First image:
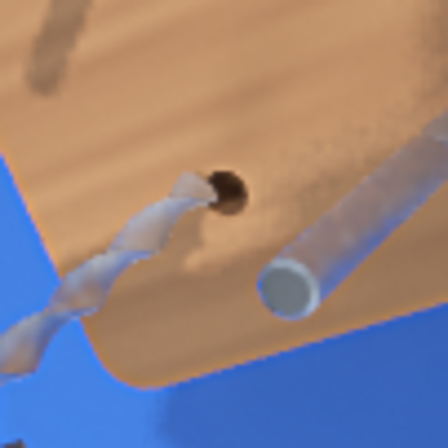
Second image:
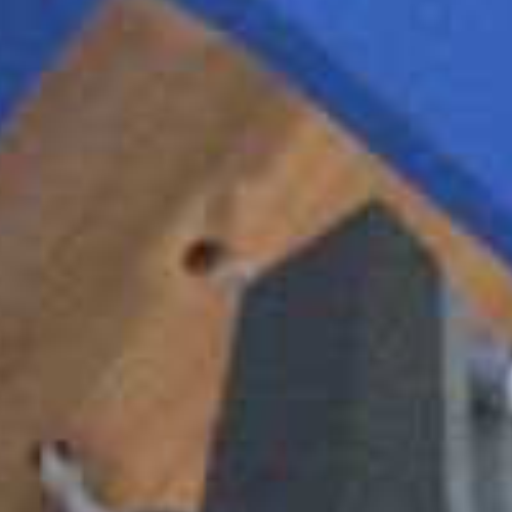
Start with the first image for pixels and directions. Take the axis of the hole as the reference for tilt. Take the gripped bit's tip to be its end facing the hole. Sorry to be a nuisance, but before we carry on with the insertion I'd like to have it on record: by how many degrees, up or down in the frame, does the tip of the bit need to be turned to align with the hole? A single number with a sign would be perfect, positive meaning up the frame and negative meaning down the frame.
-10.5°
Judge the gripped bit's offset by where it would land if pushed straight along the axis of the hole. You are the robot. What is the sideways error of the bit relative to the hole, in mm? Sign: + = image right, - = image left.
-1.1 mm
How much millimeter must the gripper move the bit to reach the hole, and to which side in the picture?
1.1 mm to the right
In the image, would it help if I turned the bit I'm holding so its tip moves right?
No
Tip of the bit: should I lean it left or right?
Left.
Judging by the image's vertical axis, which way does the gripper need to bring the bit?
Down
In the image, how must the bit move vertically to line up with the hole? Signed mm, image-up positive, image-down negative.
-1.2 mm
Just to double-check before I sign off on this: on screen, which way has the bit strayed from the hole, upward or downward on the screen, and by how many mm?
Upward, 1.2 mm
